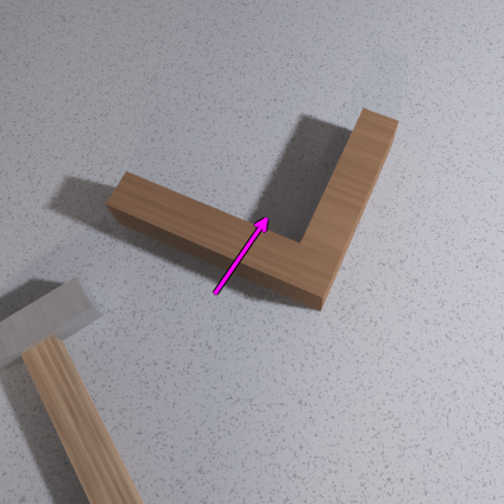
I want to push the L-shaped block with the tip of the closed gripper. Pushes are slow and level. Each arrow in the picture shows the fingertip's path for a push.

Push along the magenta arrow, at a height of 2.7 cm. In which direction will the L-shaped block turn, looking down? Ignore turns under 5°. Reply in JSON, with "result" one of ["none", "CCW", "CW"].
{"result": "none"}
